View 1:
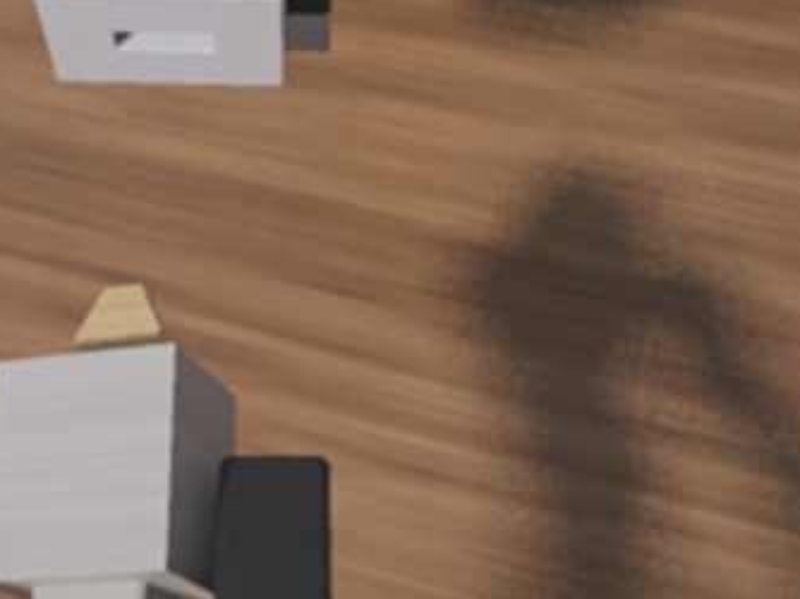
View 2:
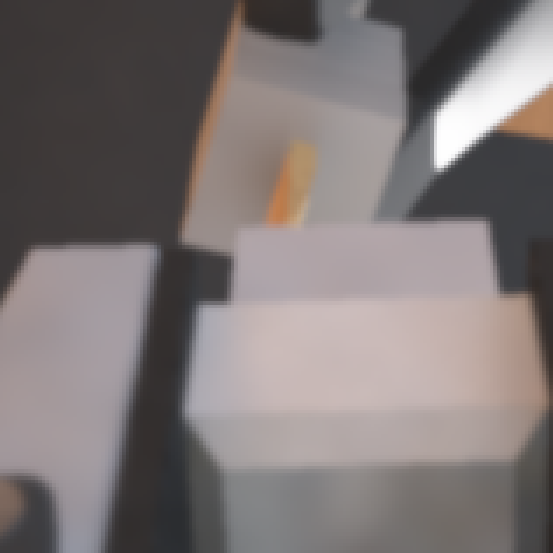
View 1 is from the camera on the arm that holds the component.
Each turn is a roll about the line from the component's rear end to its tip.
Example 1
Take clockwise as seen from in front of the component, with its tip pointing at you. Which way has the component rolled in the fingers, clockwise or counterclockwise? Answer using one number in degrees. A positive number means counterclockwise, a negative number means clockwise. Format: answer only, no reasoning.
-18

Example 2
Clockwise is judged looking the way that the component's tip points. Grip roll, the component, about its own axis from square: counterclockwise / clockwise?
Counterclockwise

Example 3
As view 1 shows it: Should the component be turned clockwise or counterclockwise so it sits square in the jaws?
Clockwise

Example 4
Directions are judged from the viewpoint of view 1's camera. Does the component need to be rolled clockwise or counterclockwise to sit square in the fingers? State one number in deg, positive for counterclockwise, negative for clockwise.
-18
